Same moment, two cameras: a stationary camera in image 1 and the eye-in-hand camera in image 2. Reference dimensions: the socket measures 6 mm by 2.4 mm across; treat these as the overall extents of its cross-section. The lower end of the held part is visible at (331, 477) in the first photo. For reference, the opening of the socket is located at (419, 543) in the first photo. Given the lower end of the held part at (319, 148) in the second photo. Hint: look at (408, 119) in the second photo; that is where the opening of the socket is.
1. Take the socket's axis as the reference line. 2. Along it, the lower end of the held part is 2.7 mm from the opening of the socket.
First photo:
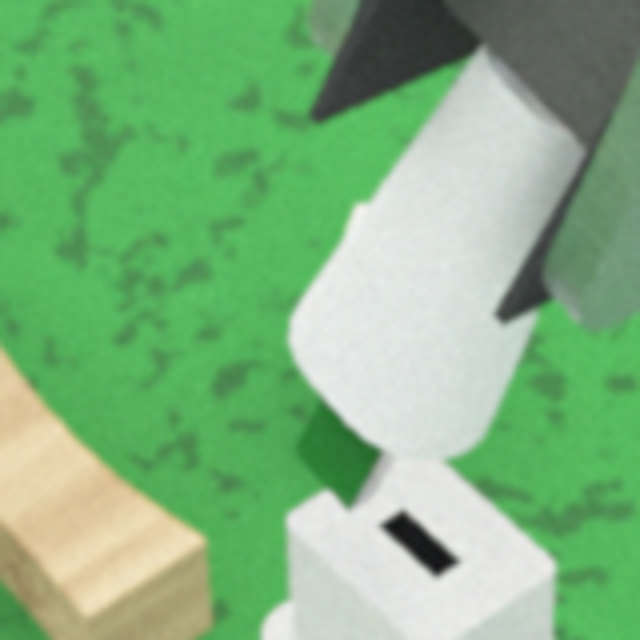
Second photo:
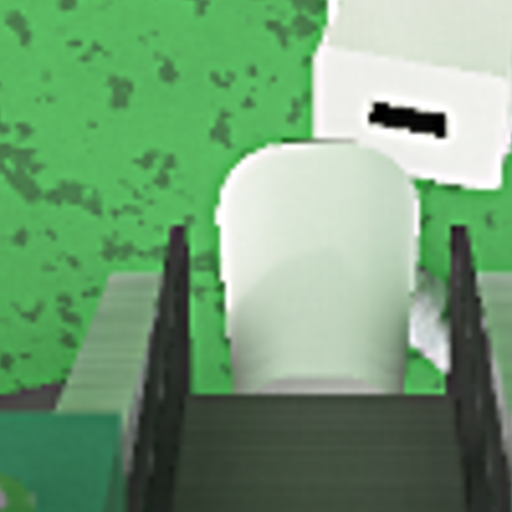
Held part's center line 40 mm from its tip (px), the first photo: (575, 44)
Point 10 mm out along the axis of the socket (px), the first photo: (418, 441)
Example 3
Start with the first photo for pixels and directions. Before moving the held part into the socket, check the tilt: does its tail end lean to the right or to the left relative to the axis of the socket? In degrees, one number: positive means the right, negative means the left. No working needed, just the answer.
21
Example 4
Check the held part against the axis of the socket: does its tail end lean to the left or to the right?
Right
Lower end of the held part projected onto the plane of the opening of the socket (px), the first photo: (332, 503)
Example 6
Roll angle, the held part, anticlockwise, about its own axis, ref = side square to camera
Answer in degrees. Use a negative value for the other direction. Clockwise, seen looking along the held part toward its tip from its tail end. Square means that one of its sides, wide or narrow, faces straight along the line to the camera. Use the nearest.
-25
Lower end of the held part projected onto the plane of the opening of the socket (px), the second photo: (328, 126)
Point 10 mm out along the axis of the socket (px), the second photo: (378, 206)
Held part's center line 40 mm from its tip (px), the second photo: (319, 458)
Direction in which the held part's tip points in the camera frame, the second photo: [0.00, -0.33, 0.94]
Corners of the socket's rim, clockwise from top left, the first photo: (375, 525), (403, 506), (464, 561), (435, 580)
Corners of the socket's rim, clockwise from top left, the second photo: (370, 100), (448, 114), (446, 138), (369, 124)
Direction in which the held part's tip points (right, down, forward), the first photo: [-0.31, 0.56, 0.77]
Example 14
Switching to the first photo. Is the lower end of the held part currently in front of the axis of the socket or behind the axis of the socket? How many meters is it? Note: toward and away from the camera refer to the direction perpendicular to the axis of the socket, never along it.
Behind, 0.003 m
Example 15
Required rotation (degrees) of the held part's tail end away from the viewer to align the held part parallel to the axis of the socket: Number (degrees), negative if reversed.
1
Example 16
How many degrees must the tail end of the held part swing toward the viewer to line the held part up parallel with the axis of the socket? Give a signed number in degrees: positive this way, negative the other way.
-1
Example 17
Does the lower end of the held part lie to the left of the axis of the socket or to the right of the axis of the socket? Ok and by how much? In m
Left, 0.006 m
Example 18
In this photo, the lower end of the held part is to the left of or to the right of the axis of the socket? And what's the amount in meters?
Left, 0.006 m
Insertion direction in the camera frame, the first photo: [0.06, 0.61, 0.79]
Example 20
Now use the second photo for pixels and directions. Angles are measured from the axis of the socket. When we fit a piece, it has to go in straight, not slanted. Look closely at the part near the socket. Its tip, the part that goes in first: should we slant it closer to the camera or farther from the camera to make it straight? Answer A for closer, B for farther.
A
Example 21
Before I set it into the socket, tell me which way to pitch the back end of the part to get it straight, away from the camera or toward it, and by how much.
Away from the camera by 19°
